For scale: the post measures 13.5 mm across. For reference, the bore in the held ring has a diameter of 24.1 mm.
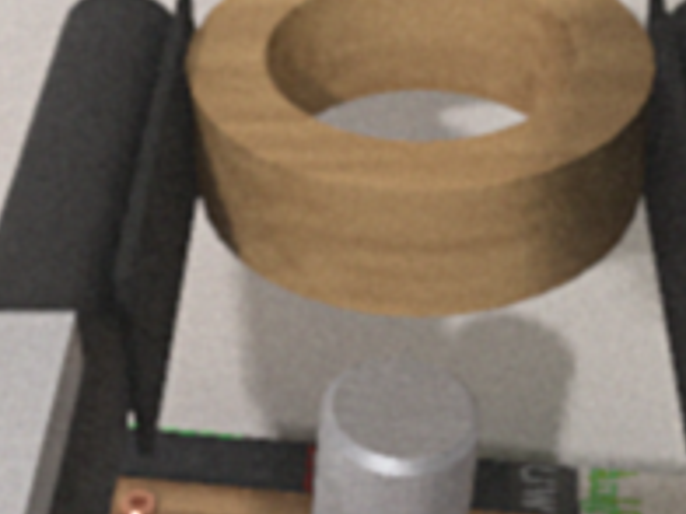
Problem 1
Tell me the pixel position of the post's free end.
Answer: [402, 406]

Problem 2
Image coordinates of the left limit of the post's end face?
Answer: [332, 399]

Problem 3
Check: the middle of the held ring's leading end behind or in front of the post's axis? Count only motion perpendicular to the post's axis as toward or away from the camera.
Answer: behind

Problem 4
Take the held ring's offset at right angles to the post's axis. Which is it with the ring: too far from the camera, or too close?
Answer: Too far from the camera, 8.7 mm.

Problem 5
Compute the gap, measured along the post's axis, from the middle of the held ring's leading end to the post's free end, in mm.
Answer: 18.0 mm

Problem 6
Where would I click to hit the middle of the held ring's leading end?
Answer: [420, 173]

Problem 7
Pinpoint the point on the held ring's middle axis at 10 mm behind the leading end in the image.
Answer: [420, 70]

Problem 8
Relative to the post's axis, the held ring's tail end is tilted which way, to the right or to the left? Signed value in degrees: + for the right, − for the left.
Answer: -5

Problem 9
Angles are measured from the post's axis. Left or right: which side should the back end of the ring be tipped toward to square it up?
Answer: Right

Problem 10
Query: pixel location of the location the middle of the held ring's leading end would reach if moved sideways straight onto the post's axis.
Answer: [420, 242]

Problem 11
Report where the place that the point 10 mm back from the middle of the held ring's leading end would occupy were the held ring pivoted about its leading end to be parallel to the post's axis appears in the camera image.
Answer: [431, 72]

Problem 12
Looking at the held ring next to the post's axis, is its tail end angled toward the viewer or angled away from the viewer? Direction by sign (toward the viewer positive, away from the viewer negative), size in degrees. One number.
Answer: -1

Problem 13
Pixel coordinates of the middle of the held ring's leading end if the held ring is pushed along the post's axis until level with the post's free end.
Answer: [403, 334]

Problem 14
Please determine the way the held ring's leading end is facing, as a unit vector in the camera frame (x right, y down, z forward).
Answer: [0.00, 0.81, 0.58]
